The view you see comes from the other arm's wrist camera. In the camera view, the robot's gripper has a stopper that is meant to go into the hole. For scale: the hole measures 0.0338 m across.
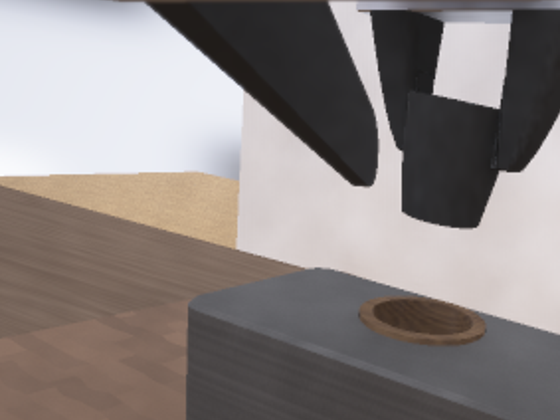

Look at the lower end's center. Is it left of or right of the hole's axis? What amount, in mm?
1 mm right

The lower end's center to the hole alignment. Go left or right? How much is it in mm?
1 mm left

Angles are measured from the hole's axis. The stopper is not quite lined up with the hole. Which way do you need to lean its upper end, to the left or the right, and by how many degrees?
To the left, 3°

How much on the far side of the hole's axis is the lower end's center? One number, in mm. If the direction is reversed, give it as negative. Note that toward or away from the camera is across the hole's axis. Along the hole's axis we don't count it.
+20

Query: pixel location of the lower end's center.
(440, 217)

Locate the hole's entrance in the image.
(423, 315)

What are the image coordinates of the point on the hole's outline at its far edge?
(425, 301)

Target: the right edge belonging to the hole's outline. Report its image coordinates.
(473, 323)

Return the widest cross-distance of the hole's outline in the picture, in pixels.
102

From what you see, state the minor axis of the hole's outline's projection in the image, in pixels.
32

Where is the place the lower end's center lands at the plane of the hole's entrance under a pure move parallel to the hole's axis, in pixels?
(428, 298)

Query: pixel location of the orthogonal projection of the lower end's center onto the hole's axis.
(436, 226)
